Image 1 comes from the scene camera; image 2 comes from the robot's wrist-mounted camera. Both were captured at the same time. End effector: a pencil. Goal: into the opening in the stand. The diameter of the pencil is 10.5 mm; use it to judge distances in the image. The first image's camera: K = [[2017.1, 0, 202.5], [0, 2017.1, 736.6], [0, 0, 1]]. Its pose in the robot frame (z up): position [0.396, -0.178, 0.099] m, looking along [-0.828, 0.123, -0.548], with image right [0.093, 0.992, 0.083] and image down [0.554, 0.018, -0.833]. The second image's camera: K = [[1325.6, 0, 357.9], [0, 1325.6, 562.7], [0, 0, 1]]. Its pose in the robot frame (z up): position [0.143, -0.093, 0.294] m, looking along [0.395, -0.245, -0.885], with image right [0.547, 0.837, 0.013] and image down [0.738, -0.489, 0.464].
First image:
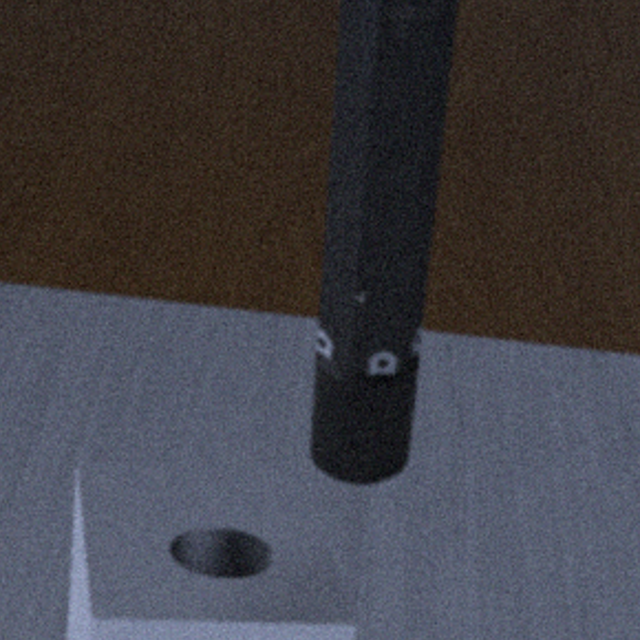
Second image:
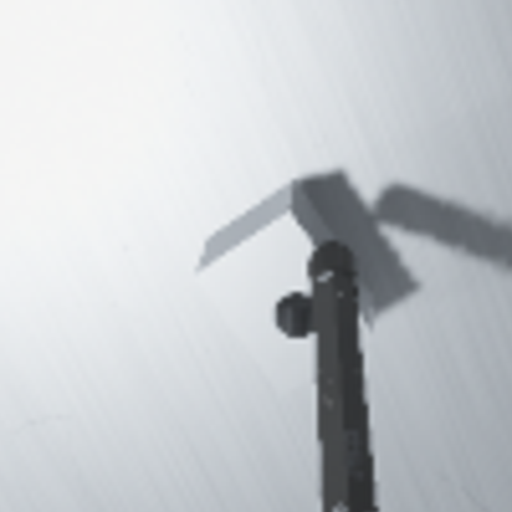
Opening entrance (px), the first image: (222, 552)
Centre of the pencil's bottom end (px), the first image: (358, 460)
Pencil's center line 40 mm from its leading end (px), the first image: (390, 107)
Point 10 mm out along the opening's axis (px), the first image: (230, 465)
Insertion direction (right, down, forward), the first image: [-0.08, 0.83, 0.55]
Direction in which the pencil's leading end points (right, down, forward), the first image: [-0.02, 0.71, 0.70]
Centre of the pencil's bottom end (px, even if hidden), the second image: (331, 261)
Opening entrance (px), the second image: (297, 315)
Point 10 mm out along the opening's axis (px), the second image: (295, 329)
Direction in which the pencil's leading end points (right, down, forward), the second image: [-0.05, -0.64, 0.77]
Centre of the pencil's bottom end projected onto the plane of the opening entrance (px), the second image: (332, 252)
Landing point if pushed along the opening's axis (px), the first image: (350, 523)
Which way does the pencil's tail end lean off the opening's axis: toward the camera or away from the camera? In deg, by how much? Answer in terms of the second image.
Away, 12°
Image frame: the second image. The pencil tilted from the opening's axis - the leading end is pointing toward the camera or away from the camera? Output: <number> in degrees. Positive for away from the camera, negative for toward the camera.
-12
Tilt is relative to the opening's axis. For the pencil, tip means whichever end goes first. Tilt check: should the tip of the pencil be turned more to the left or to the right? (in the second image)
right
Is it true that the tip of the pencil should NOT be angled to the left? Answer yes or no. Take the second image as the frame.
yes
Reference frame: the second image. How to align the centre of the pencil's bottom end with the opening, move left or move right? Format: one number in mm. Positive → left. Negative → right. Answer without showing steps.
7.0
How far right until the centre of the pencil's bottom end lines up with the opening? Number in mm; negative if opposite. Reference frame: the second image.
-7.0
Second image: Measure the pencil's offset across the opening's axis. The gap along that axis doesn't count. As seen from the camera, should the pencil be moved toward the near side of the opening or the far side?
far
